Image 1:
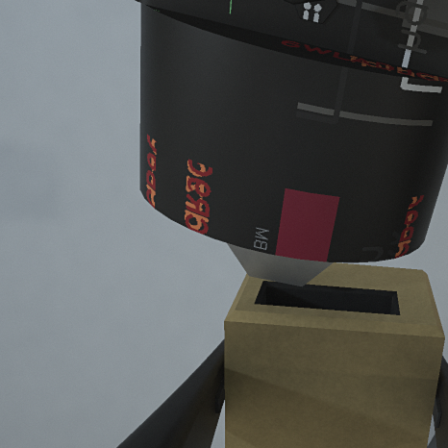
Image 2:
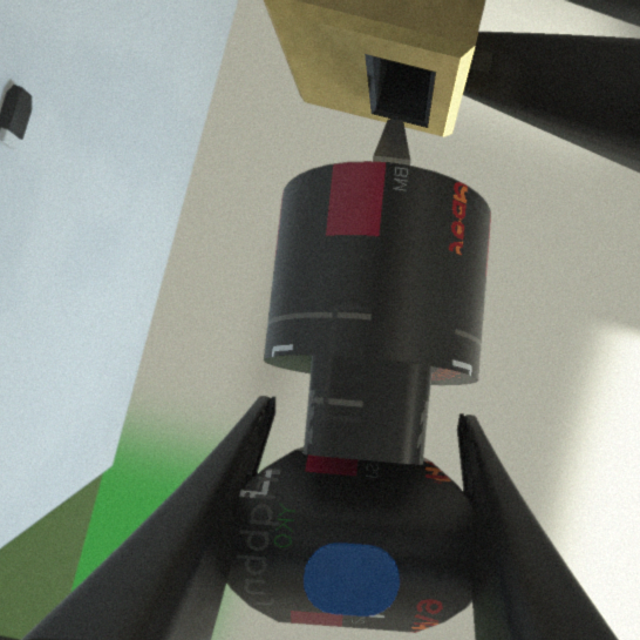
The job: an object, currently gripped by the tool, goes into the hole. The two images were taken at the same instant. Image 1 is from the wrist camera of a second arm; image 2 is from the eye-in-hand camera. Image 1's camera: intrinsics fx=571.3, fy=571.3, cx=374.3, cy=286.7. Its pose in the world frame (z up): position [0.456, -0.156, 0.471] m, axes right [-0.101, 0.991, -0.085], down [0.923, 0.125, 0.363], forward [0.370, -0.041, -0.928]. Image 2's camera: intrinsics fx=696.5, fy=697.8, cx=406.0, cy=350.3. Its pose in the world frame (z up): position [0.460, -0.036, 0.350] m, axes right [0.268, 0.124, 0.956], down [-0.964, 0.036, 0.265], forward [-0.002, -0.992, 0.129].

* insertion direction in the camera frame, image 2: [0.24, -0.97, -0.01]
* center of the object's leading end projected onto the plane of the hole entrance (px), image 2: [398, 115]
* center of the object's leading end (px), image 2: [394, 131]
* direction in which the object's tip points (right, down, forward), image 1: [-0.22, 0.83, 0.52]
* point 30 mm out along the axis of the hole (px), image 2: [363, 246]
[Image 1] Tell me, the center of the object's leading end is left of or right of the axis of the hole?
left
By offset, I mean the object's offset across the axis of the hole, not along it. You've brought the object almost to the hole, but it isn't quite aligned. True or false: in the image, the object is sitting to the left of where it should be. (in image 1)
True
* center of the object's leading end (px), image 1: [276, 277]
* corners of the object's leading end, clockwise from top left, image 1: [251, 268], [304, 279], [302, 286], [248, 276]
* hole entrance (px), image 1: [329, 297]
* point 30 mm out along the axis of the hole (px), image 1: [338, 163]
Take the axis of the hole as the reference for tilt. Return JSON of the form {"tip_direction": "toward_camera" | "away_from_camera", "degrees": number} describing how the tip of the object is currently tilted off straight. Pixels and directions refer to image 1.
{"tip_direction": "away_from_camera", "degrees": 9}
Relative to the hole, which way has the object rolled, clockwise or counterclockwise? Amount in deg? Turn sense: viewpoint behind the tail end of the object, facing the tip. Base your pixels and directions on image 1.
1 degree clockwise
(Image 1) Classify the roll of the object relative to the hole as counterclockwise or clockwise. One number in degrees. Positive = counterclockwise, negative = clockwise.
-1
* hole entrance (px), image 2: [400, 95]
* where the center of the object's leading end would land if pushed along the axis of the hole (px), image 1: [276, 292]
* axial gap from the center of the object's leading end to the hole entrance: 4 mm
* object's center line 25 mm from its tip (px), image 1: [293, 172]
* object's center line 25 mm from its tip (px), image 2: [383, 247]
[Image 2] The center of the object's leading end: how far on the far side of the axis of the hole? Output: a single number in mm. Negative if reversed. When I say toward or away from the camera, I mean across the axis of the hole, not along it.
12
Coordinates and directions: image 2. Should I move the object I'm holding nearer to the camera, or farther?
I should move it nearer.
